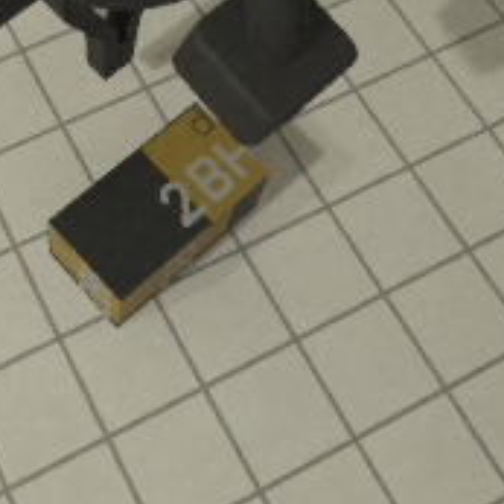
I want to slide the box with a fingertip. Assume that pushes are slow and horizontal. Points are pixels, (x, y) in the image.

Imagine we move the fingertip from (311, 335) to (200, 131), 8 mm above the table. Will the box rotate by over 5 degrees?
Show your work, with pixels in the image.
In the image, it goes mostly up.
The center of mass is at (156, 213). Projected to the push's height, it's at (155, 222).
The push's line passes right of the center of mass.
Pushing up, right of the center of mass, turns it counterclockwise.
Answer: Yes
